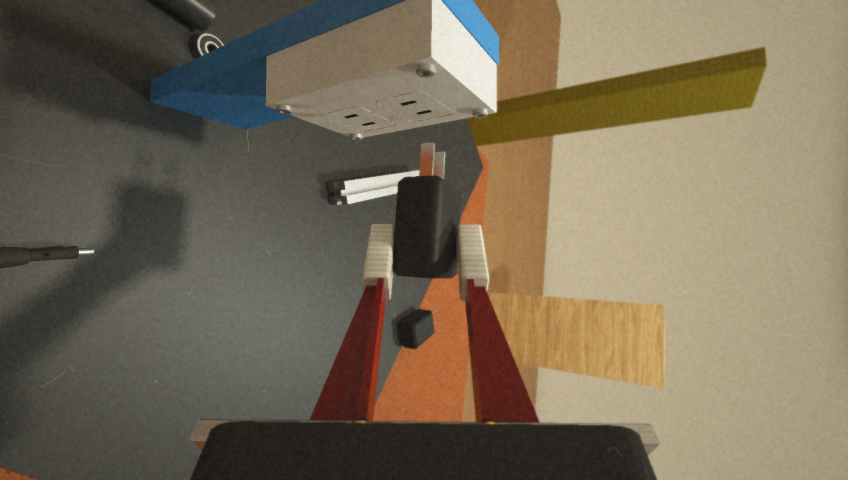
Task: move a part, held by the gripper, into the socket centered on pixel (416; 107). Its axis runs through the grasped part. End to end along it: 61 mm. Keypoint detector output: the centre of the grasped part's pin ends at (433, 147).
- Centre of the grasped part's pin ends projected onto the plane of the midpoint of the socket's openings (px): (434, 117)
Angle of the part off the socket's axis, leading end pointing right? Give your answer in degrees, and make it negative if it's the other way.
3
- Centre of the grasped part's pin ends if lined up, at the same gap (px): (415, 140)
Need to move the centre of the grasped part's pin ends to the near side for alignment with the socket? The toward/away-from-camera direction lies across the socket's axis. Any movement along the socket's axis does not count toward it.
Yes
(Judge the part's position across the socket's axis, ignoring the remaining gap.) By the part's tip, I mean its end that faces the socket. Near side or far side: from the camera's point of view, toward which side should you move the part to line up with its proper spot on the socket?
Near side
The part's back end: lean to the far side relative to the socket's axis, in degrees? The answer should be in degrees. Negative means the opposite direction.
-3
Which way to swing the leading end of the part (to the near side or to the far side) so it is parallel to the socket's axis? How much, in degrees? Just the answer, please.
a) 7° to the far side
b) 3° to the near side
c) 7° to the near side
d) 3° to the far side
b
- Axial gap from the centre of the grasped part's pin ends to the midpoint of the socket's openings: 14.4 mm
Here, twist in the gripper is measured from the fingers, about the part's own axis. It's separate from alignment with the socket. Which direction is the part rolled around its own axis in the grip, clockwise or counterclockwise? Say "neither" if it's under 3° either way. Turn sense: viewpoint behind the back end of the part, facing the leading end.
Counterclockwise
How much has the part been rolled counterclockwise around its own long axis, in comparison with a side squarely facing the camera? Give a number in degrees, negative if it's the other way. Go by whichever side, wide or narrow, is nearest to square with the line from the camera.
25
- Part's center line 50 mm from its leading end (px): (427, 253)
